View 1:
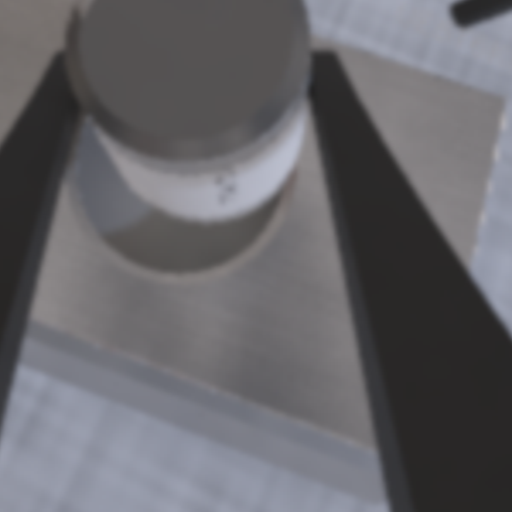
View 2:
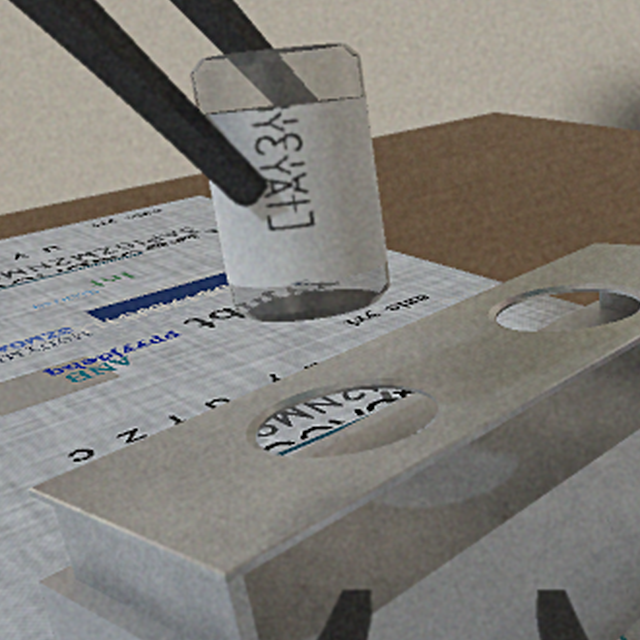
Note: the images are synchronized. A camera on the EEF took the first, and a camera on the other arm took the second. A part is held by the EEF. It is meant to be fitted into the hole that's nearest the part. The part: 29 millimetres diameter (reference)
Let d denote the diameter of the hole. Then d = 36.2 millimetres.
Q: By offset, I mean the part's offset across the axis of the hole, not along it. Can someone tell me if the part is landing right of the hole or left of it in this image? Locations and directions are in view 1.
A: It's landing right of it.
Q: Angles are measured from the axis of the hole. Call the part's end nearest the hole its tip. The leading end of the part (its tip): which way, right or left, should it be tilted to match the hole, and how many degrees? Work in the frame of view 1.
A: Left, 3°
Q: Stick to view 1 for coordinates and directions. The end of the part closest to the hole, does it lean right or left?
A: It leans right.
